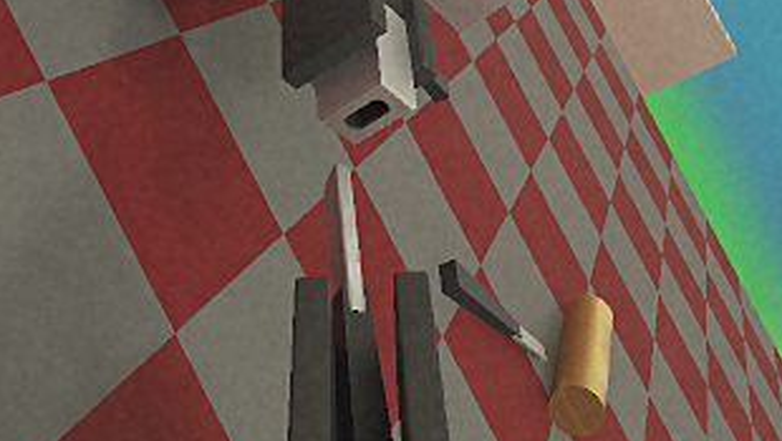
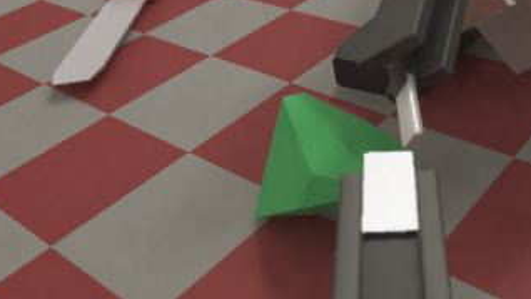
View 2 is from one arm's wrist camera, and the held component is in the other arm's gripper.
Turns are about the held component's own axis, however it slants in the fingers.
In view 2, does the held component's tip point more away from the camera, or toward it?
toward
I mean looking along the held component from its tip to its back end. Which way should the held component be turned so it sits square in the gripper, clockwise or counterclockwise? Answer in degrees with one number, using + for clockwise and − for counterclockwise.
+20
